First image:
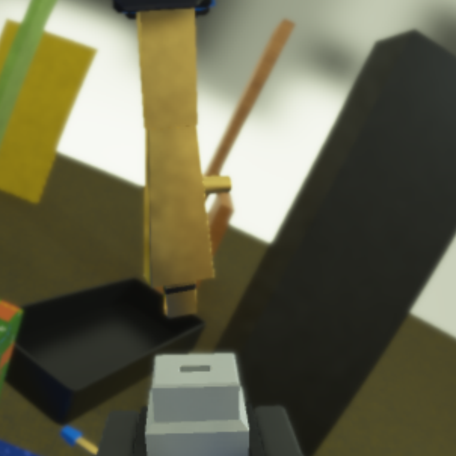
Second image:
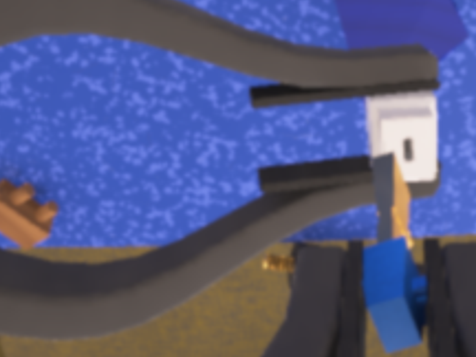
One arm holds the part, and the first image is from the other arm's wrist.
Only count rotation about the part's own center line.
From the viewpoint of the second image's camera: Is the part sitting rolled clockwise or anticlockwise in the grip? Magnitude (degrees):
Anticlockwise, 17 degrees
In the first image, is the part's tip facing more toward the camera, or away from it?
Away
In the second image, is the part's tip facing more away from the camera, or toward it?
Away
